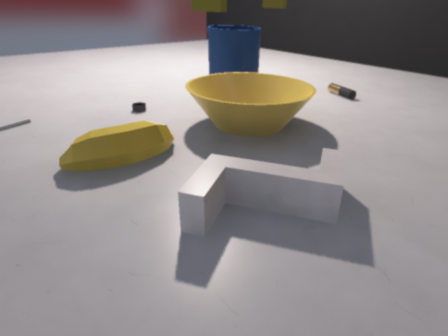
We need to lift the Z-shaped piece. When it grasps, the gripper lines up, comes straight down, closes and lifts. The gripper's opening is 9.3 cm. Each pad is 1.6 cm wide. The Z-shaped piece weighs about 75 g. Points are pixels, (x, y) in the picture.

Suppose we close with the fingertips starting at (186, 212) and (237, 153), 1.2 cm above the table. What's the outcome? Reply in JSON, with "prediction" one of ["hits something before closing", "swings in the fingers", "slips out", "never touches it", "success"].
{"prediction": "hits something before closing"}
